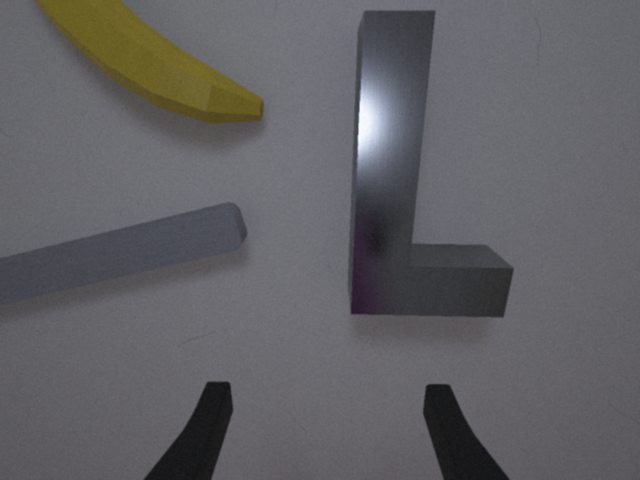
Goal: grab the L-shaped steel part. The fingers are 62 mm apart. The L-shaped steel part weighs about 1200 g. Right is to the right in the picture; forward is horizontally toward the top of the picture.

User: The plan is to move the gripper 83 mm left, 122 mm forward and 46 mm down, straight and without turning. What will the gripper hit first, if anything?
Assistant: Nothing

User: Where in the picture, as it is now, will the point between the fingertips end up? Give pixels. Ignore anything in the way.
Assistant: (81, 0)

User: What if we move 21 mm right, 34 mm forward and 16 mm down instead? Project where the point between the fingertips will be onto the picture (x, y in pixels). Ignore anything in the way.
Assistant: (391, 281)

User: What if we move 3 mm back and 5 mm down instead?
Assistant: (327, 393)

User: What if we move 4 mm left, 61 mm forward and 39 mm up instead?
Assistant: (305, 280)

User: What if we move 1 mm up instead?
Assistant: (327, 399)
